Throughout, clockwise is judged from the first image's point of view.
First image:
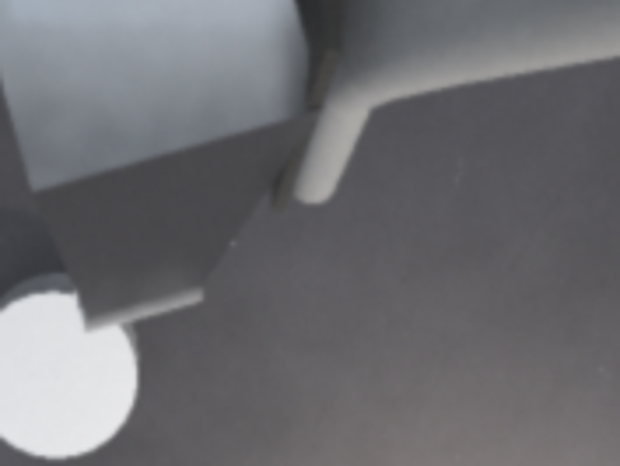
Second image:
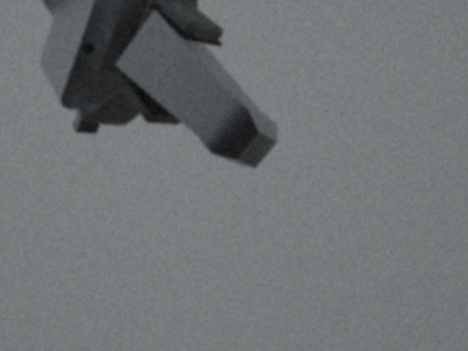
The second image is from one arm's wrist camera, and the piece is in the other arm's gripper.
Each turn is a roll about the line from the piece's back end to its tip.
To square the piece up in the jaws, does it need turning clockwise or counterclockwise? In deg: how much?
17° clockwise
